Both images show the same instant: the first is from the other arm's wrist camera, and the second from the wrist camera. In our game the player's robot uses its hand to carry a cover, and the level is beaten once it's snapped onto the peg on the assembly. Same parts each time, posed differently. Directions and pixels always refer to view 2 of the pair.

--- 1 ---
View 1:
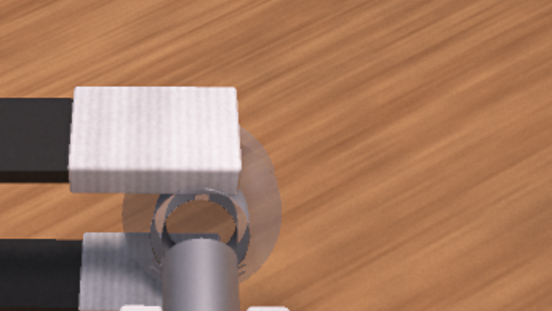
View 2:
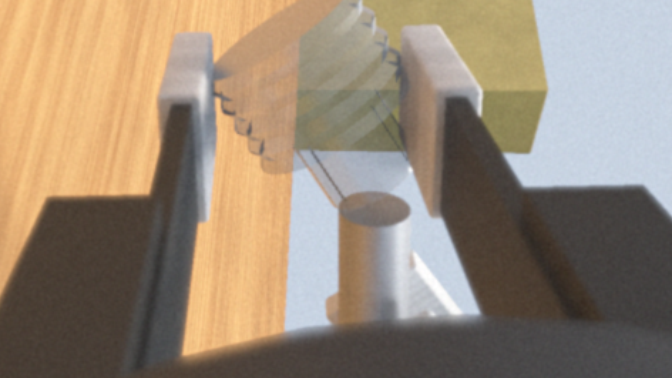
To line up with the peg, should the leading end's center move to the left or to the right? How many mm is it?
0.1 mm right

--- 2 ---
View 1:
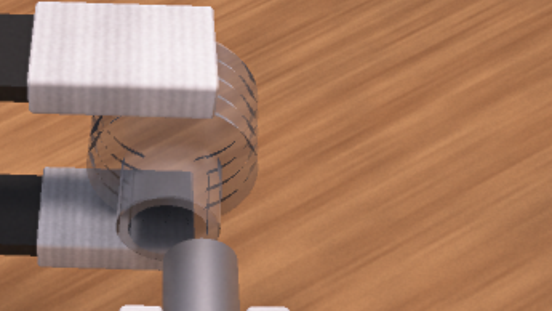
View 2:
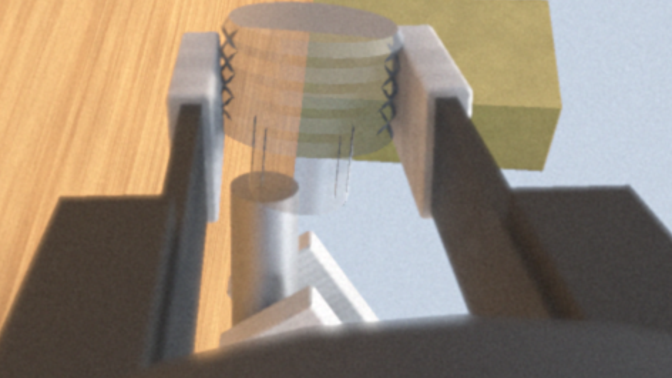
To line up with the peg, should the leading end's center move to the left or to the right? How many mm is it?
6.8 mm left

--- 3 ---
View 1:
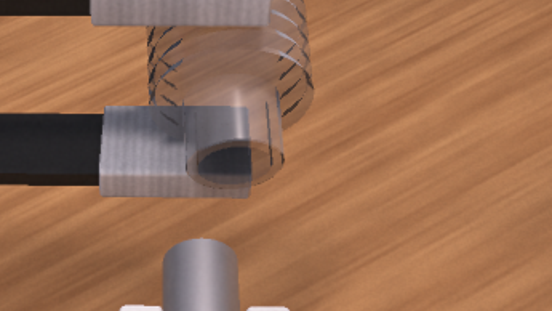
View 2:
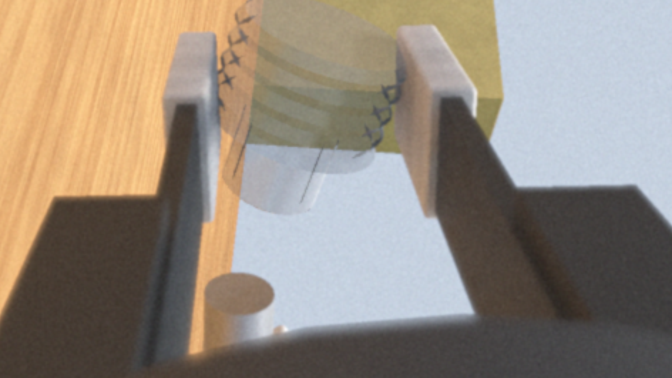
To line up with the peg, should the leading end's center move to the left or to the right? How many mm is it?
5.0 mm left

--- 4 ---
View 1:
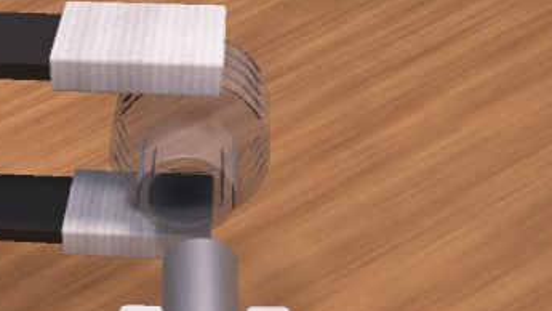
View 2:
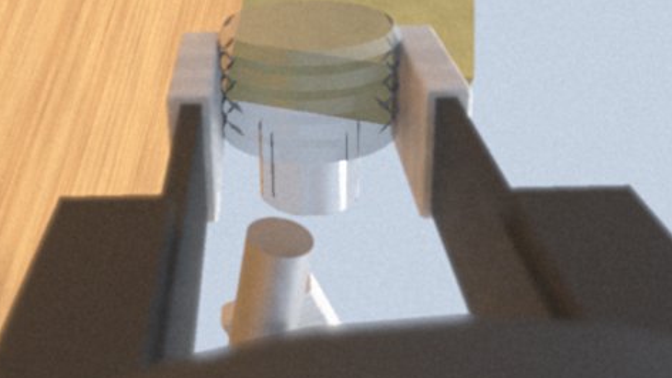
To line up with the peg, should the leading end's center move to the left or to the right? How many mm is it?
4.1 mm left

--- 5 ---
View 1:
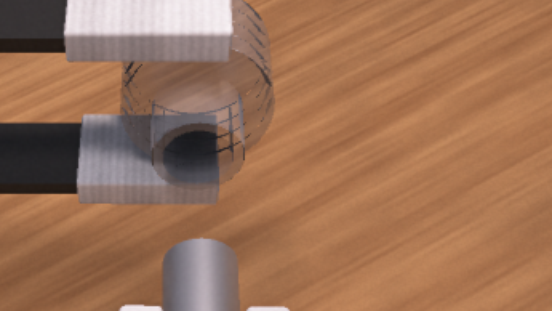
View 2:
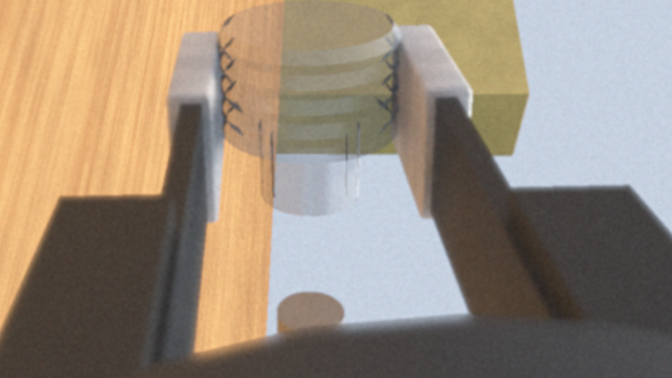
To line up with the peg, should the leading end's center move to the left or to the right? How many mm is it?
0.0 mm

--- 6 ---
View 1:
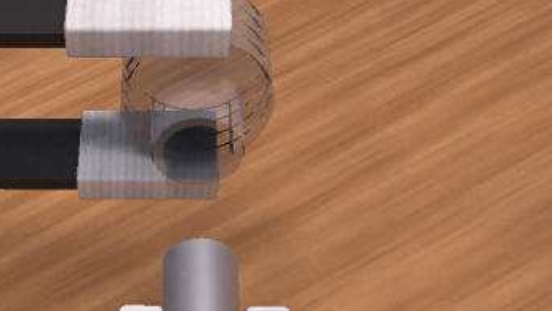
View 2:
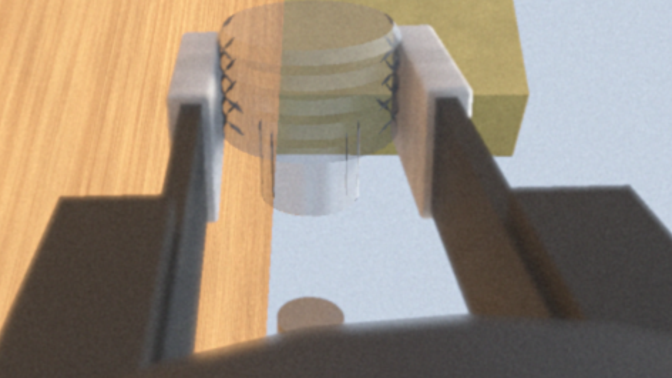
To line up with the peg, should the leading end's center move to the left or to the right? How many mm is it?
0.0 mm
